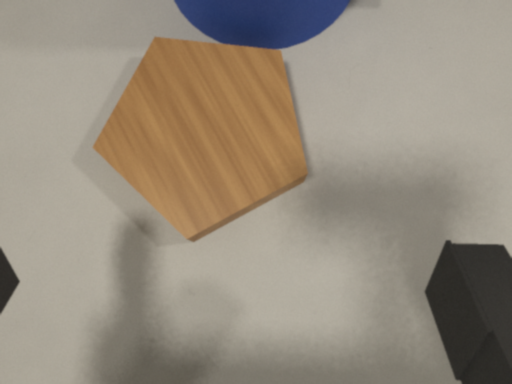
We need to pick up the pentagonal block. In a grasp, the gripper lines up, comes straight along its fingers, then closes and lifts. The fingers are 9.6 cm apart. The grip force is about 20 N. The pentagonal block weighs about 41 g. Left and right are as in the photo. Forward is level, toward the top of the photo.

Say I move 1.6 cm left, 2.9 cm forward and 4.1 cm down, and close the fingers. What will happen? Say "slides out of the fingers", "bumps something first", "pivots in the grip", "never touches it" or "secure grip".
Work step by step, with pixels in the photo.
Open fingertips: (44, 174) and (329, 180)
Their height above the table: 2.9 cm
Way in: clear.
Between the pads: nothing. They close 0.9 cm to the side of it.
Answer: never touches it

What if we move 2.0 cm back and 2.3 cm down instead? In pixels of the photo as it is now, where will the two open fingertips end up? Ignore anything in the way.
(50, 333) and (404, 343)
